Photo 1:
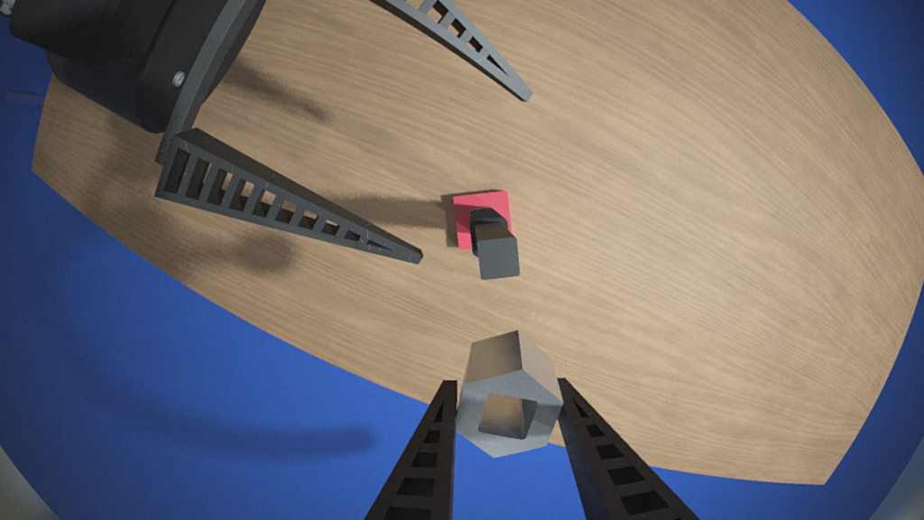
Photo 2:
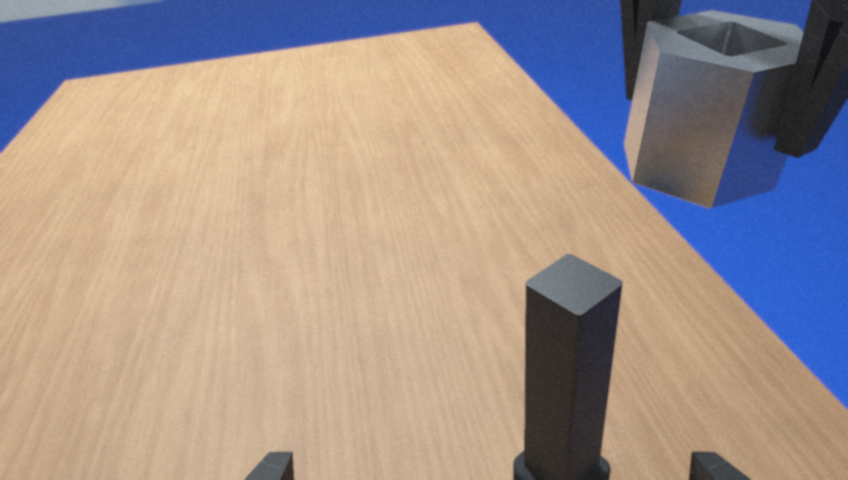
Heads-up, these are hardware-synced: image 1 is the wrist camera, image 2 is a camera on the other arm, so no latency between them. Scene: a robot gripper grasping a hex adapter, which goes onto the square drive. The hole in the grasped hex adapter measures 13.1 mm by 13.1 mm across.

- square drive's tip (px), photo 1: (498, 258)
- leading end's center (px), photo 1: (506, 370)
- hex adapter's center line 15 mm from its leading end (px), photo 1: (507, 395)
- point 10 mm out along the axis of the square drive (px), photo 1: (501, 265)
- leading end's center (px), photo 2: (694, 166)
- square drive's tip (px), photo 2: (573, 282)
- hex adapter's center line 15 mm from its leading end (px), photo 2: (714, 95)
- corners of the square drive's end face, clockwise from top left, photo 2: (523, 282), (568, 252), (625, 281), (579, 316)
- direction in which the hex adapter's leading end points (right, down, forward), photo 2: [0.03, 0.79, 0.62]
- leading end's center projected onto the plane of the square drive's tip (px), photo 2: (686, 208)
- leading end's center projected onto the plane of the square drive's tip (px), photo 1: (504, 357)

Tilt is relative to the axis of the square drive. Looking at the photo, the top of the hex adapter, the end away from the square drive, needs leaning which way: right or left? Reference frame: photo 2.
left

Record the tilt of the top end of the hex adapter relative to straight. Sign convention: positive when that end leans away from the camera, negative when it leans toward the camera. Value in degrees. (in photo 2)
-2°

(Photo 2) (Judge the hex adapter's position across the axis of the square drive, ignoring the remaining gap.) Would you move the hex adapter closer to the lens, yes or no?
Yes

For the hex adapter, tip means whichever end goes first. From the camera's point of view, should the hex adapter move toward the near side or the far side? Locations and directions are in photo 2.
Toward the near side.

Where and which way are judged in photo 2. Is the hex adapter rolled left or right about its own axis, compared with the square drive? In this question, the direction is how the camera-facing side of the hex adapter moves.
left

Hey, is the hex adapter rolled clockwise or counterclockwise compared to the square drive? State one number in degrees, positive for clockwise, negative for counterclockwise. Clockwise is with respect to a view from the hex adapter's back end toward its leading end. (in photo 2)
18

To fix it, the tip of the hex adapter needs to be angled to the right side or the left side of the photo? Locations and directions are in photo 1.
It needs to be angled to the left side.
